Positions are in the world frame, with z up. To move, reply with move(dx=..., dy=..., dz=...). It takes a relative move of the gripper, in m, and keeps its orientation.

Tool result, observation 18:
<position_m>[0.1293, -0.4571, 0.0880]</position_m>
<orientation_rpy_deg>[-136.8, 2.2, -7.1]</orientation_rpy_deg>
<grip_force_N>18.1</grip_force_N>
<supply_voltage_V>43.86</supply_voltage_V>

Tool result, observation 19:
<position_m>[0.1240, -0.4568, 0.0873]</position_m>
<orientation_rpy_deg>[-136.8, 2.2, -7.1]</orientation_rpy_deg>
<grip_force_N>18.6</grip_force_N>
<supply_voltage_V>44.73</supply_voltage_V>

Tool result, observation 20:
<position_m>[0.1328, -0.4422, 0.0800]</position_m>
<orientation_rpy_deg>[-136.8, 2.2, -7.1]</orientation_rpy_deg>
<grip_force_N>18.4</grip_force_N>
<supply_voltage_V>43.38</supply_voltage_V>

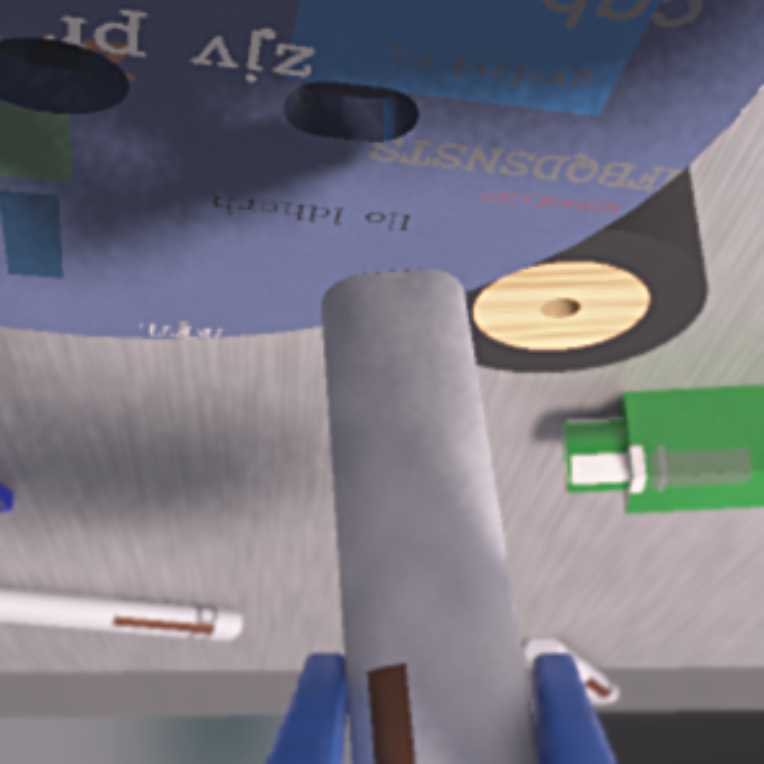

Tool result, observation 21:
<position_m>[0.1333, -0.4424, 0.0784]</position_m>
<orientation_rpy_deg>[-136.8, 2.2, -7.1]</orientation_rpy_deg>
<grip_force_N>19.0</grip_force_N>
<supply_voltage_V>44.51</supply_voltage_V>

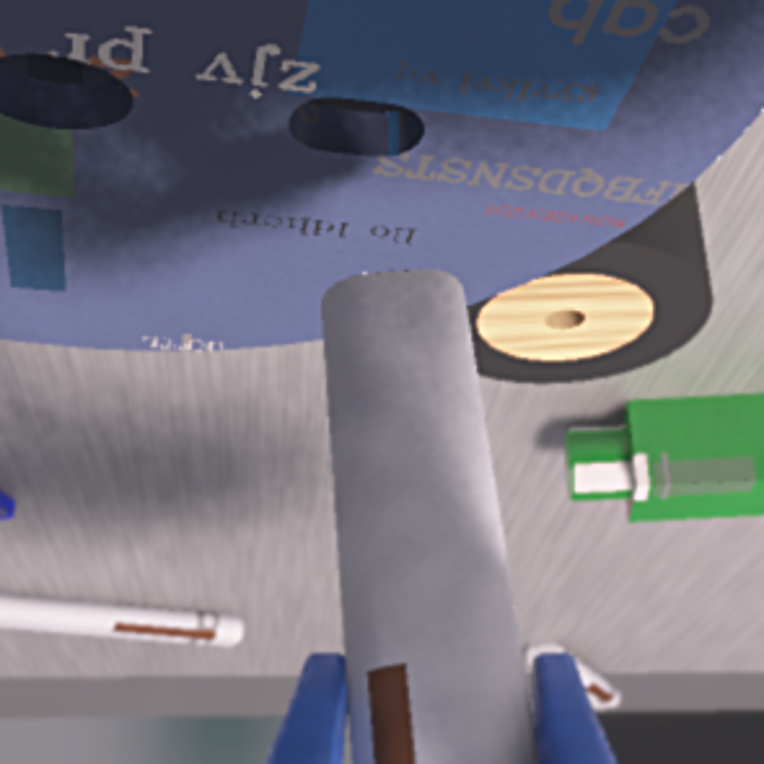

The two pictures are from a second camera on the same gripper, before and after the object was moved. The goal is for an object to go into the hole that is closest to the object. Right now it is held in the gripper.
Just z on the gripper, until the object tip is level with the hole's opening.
move(dx=0.0000, dy=0.0000, dz=-0.0193)
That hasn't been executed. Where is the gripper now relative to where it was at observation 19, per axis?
[0.0093, 0.0144, -0.0089]
